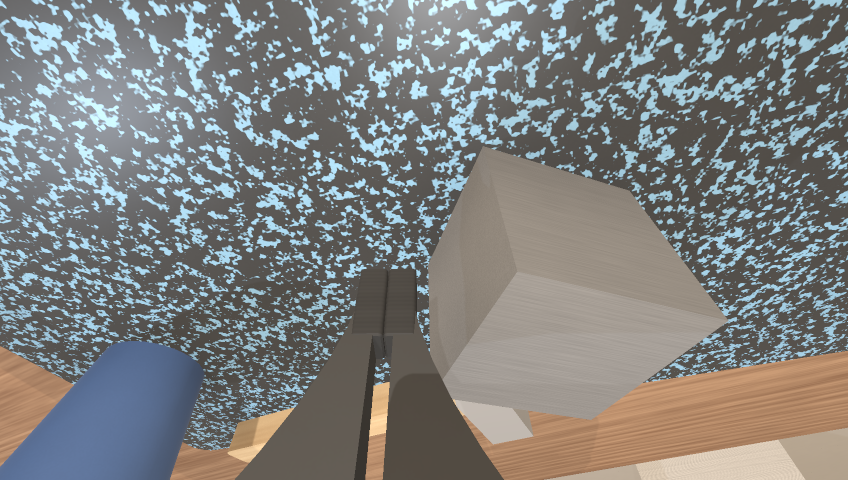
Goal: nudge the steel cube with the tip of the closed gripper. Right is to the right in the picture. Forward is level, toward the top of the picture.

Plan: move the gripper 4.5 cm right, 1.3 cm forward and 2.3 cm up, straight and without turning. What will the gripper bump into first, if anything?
The steel cube

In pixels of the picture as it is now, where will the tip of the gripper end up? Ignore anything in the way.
(571, 313)

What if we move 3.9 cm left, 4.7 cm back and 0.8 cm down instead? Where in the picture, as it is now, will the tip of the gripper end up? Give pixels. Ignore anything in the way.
(301, 347)

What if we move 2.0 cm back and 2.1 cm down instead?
(396, 275)

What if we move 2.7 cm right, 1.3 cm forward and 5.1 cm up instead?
(517, 442)
